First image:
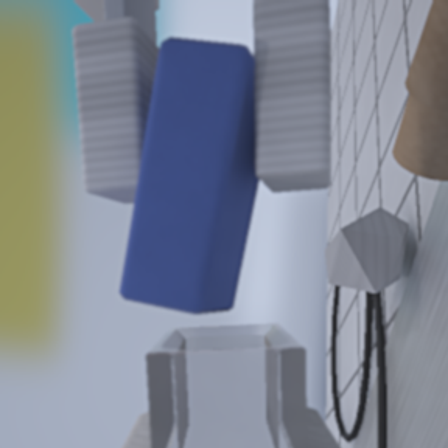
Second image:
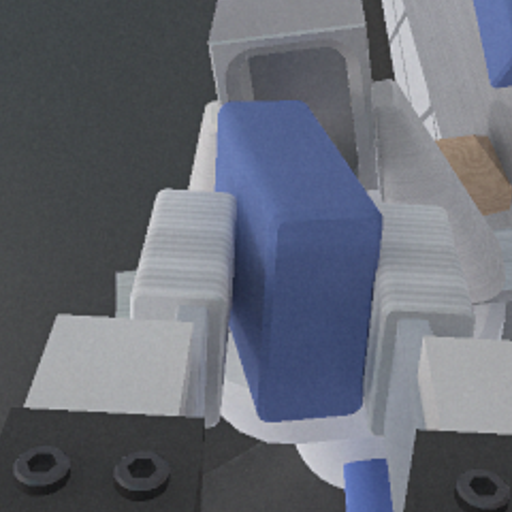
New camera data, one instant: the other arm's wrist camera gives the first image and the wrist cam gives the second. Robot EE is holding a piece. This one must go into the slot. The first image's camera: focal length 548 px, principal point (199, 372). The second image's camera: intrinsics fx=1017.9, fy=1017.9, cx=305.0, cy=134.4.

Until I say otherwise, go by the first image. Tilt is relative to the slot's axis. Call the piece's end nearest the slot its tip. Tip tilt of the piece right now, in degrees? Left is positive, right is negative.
+13.4°

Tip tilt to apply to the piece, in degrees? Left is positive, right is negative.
-13.4°

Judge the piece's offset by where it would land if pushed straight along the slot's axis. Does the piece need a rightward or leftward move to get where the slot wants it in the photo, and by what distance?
Rightward, 7.6 mm

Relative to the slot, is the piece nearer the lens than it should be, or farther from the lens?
Nearer
